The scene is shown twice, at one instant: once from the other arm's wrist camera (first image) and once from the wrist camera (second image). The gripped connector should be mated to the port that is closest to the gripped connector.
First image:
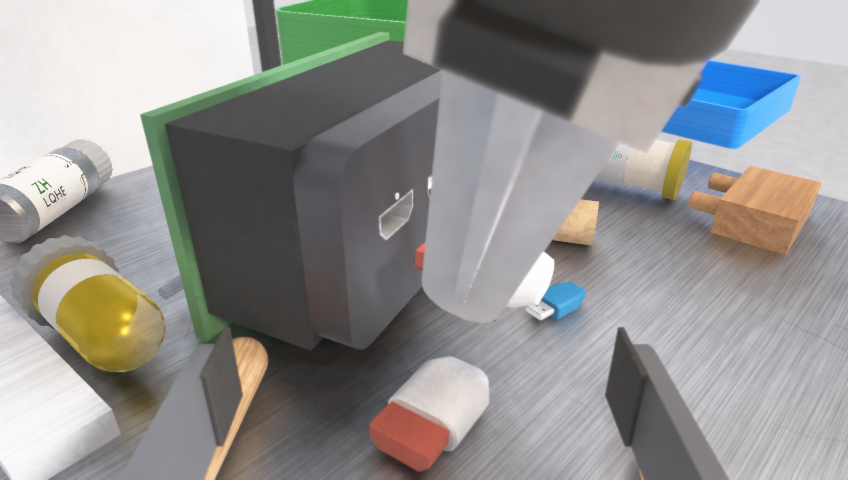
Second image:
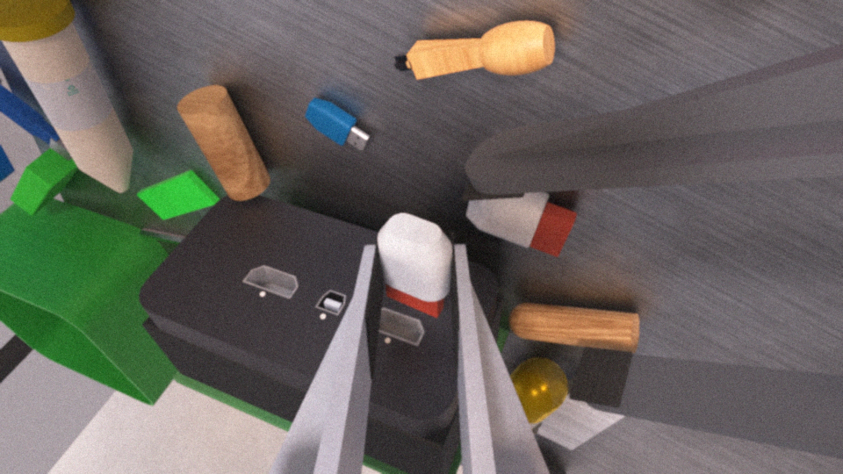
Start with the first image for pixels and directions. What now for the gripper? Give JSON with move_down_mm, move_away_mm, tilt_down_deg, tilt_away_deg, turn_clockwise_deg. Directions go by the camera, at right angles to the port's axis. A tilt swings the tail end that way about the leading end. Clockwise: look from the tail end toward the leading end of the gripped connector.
{"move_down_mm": -7.5, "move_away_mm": 3.5, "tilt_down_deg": -1, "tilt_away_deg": -1, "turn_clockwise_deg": -5}
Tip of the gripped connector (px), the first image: [429, 249]
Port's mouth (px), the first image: [397, 216]
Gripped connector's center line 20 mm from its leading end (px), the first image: [491, 266]
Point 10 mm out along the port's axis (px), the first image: [425, 222]
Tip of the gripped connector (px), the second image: [417, 298]
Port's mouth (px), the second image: [396, 324]
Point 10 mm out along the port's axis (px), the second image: [394, 309]
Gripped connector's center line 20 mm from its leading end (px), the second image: [415, 262]
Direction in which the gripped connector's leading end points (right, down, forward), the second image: [0.02, 0.66, 0.75]
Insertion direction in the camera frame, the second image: [0.03, 0.64, 0.77]
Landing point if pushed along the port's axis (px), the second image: [418, 321]
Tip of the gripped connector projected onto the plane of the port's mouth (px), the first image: [386, 238]
